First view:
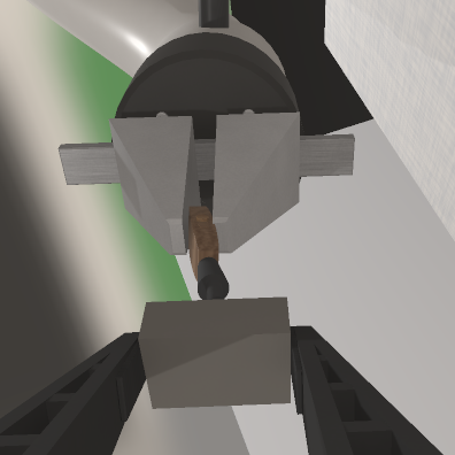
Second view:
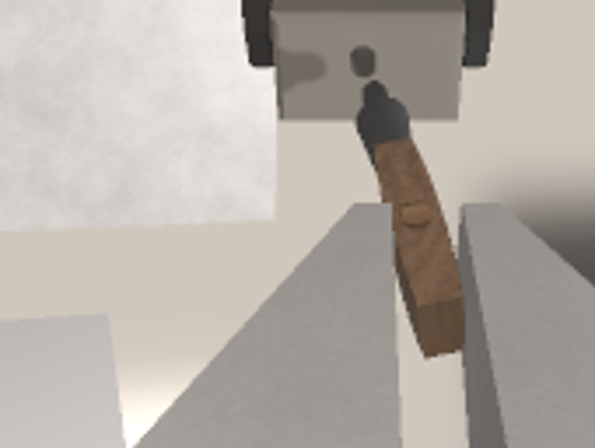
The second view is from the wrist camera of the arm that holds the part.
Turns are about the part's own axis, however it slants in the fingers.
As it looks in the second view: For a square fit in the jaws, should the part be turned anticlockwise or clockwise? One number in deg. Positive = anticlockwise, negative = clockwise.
-7
